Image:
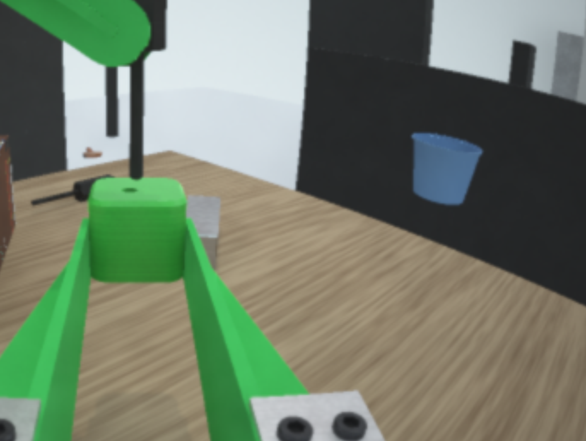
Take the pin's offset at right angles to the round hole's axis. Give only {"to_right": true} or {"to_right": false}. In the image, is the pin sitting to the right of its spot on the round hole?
{"to_right": true}
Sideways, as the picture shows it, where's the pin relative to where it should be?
Too far right
